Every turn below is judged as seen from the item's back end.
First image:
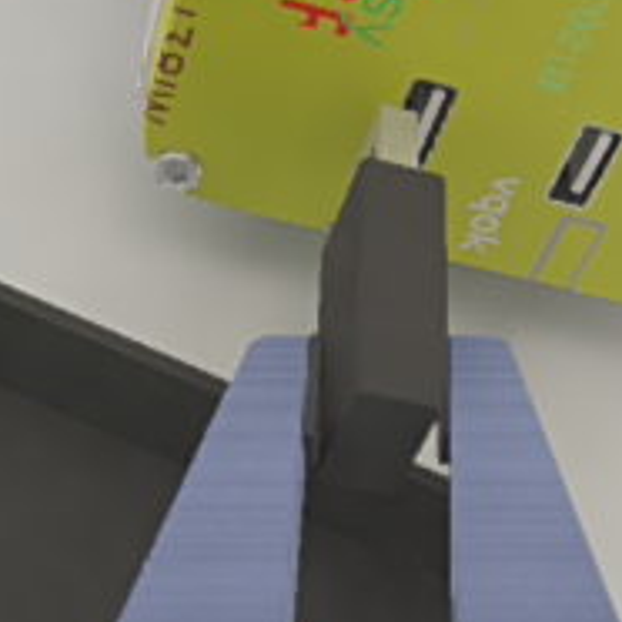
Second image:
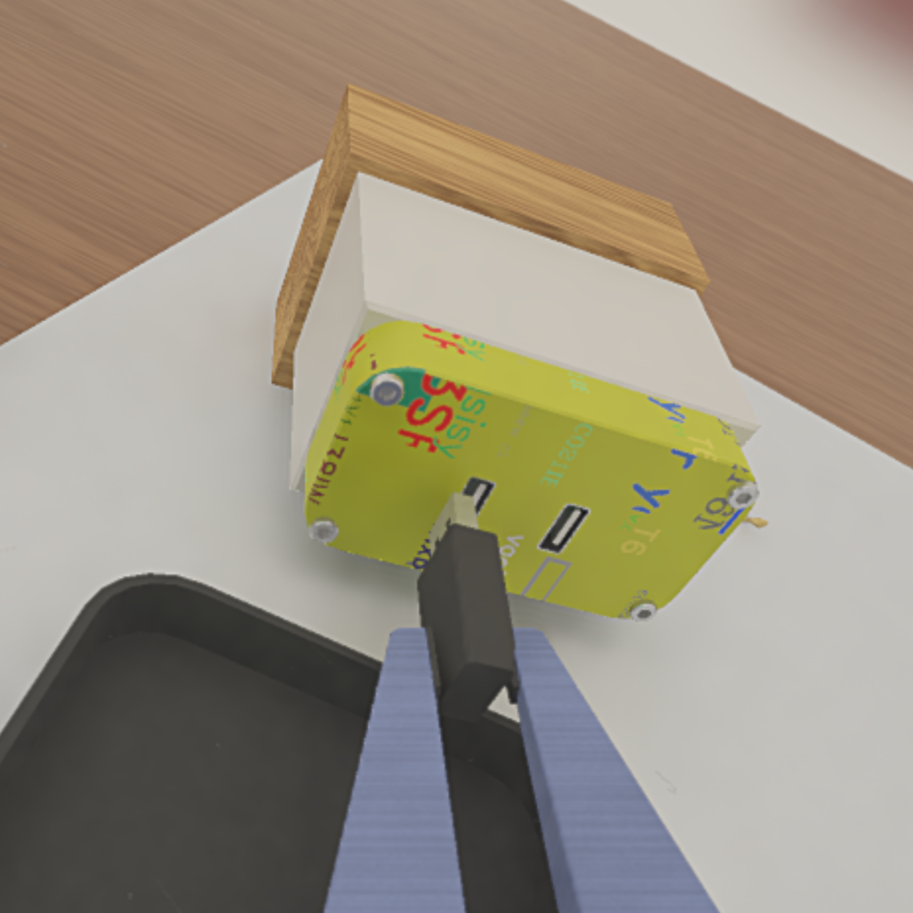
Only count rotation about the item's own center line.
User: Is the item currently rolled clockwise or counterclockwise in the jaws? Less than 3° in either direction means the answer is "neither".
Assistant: clockwise

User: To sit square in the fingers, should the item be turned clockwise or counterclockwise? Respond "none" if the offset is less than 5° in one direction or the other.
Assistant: counterclockwise
